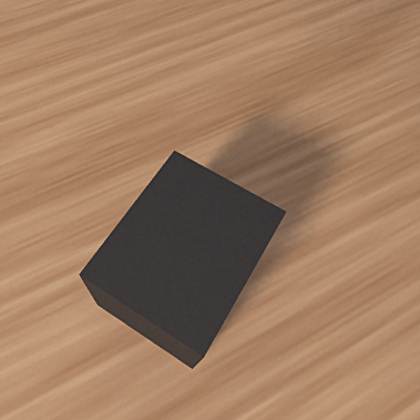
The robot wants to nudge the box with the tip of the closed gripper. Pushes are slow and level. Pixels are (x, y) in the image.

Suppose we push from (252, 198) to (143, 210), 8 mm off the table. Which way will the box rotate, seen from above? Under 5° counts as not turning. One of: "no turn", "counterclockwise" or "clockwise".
counterclockwise
